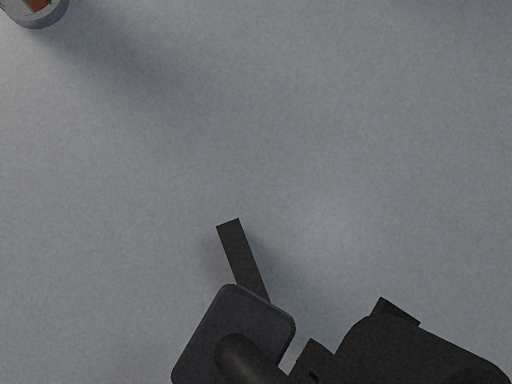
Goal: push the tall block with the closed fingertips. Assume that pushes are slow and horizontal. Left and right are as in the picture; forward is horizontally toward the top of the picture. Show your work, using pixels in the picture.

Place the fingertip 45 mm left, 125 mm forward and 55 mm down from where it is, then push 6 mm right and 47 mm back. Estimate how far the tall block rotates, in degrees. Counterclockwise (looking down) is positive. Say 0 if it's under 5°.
Center of mass: [245, 266]
Path: [233, 176] to [241, 237]
The line of the push goes through the center of mass.
That leaves almost no lever to turn it.
Answer: 0
